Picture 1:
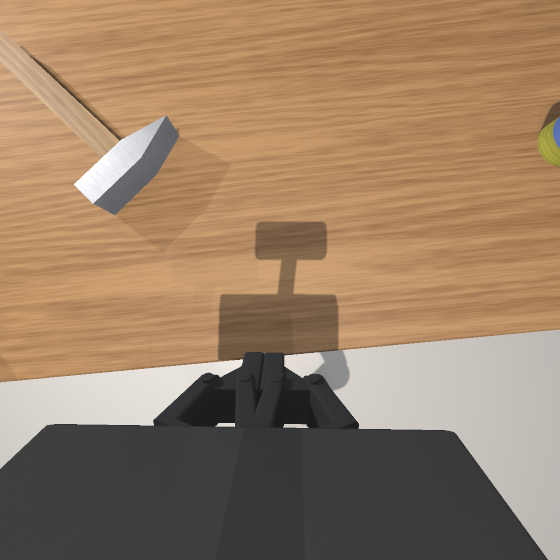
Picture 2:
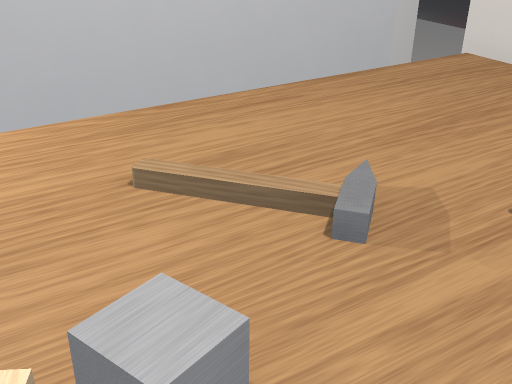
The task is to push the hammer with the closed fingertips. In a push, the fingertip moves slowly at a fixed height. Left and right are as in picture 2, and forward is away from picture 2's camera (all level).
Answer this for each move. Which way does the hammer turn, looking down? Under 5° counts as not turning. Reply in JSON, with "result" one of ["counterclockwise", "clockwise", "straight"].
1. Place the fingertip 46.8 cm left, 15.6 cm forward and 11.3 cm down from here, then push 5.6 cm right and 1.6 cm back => {"result": "straight"}
